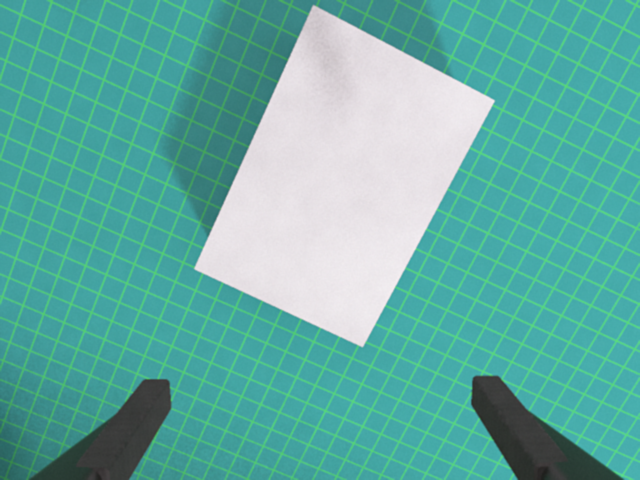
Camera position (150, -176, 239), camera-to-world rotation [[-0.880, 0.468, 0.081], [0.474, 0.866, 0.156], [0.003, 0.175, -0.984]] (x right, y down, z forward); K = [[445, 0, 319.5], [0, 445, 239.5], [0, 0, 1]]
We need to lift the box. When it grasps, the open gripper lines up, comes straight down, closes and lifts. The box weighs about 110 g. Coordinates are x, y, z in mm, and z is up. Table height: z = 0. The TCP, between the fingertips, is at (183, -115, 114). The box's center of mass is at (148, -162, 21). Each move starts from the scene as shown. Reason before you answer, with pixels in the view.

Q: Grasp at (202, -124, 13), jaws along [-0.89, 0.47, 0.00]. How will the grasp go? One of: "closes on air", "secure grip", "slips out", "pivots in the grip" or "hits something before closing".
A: Open fingertips: (193, 296) and (366, 294)
Their height above the table: 13 mm
Way in: a finger hits the box at (386, 302).
Answer: hits something before closing

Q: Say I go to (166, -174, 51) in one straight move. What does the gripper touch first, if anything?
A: Path of the gripper's tip: (321, 392) to (290, 183)
Height above the table: 114 mm to 51 mm
Nothing is in the way.
Answer: Nothing
